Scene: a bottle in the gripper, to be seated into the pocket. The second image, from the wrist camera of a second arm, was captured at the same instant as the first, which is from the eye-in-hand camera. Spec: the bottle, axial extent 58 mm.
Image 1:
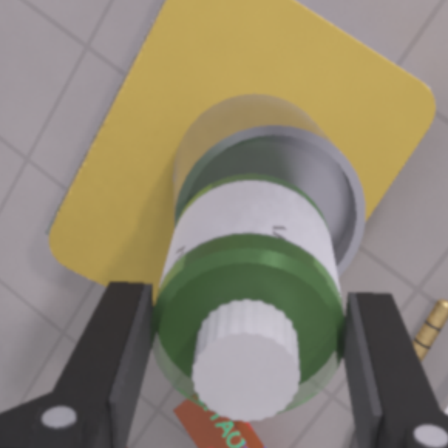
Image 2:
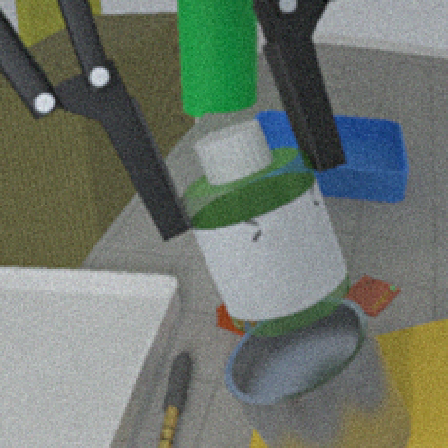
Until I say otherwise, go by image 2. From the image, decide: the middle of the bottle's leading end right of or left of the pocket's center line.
Right
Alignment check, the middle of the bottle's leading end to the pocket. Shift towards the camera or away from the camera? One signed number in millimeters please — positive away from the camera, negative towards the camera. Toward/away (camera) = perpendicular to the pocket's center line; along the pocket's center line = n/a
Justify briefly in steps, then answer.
Image 2: leading end at (293, 304), pocket at (294, 346)
Image 1: leading end at (251, 245), pocket at (270, 221)
Let g be the gap along the axis, d the offset away from image 2's camera, and s the offset to the right in image 2
s ≈ 6.0 mm
In image 2 it looks 11.7 mm out along the axis: 0.83 g + 0.55 d - 0.01 s = 11.7
In image 1 it looks 3.9 mm out along the axis: 0.34 g + 0.83 d - 0.43 s = 3.9
Solving: g = 12.3 mm, d = 2.7 mm
Answer: -2.7
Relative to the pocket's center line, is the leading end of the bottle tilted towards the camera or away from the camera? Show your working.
Leading end at (293, 304)
50 mm back along its center line: (236, 159)
If it were straight, that would be at (220, 170)
The difference has a component of 3.7 px away from the camera
At about 0.99 px/mm, that's 3.7 / 0.99 = 3.7 mm
Its rear end leans asin(3.7 / 50) = 4° that way, so its leading end points towards the camera
Answer: Towards
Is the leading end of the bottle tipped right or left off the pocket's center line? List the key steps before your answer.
Leading end at (293, 304)
50 mm back along its center line: (236, 159)
If it were straight, that would be at (220, 170)
The difference has a component of 19.7 px right
At about 3.57 px/mm, that's 19.7 / 3.57 = 5.5 mm
Its rear end leans asin(5.5 / 50) = 6° that way, so its leading end points left
Answer: Left
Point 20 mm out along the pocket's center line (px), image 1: (281, 248)
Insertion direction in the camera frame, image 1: [-0.07, -0.42, 0.91]
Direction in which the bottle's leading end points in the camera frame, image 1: [0.05, -0.47, 0.88]
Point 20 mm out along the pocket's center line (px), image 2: (267, 298)
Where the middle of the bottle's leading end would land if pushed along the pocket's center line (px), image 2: (308, 333)
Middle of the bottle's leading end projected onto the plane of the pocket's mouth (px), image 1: (247, 229)
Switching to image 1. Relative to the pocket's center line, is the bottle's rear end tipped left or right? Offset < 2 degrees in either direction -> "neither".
Left
